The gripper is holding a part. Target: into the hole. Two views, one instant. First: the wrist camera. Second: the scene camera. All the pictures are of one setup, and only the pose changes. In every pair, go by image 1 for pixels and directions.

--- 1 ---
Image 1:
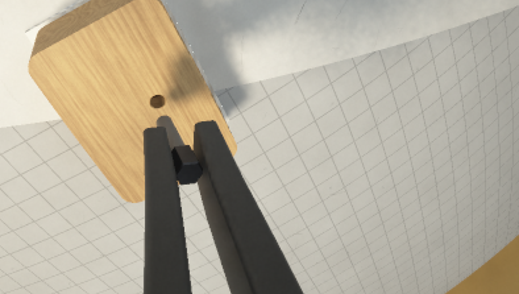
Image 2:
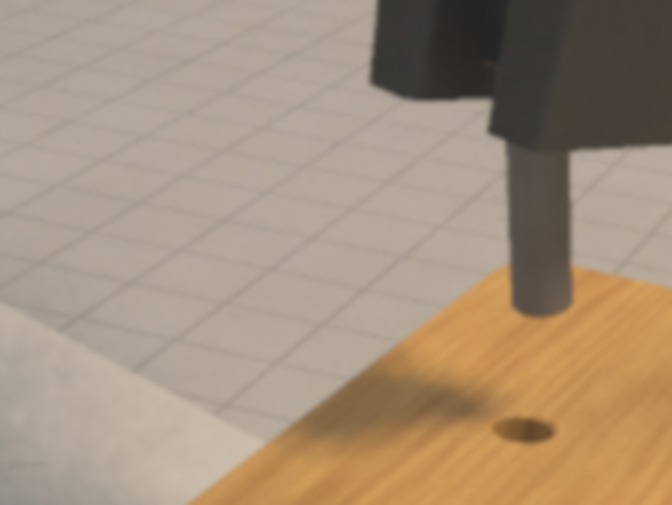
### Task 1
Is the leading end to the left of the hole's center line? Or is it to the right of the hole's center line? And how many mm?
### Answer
0.2 mm right
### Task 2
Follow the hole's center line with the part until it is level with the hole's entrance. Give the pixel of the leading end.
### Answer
[159, 104]

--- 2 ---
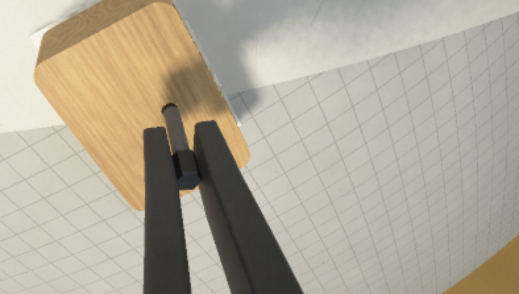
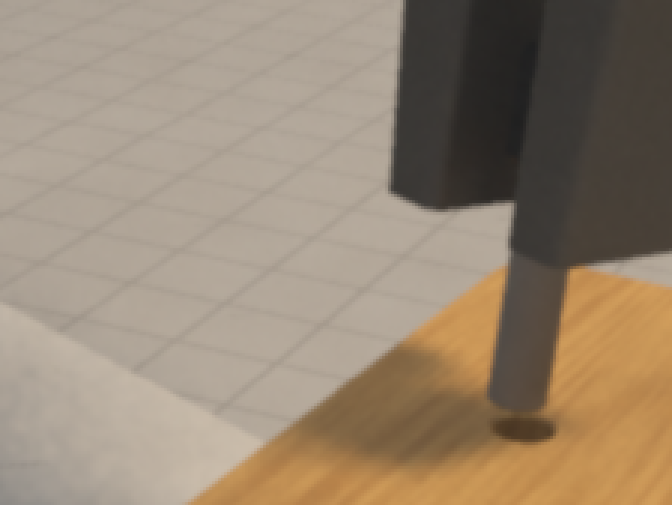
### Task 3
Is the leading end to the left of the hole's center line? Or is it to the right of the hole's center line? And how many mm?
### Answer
0.3 mm right
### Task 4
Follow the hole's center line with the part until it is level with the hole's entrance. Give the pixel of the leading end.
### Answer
[170, 107]

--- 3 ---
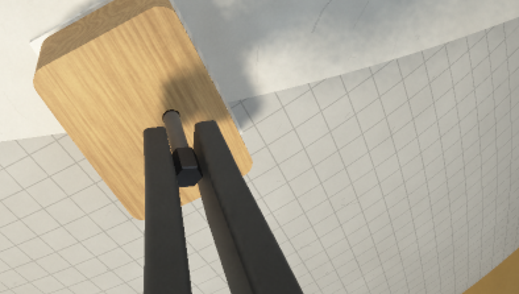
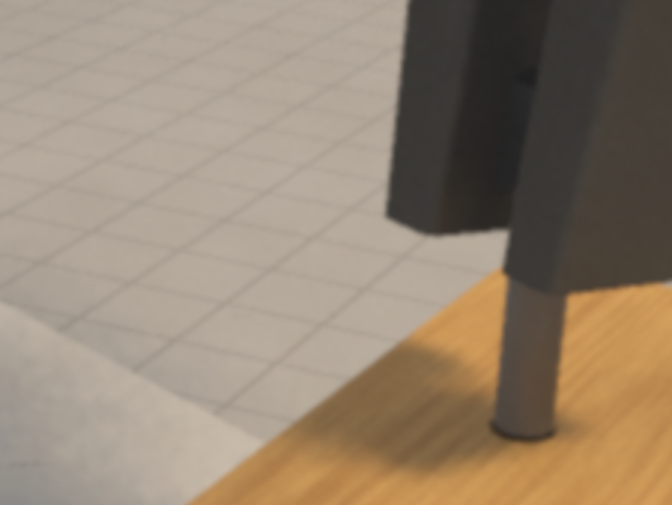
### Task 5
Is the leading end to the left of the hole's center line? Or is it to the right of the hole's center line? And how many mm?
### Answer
0.0 mm
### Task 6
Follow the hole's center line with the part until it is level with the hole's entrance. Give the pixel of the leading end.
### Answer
[171, 117]
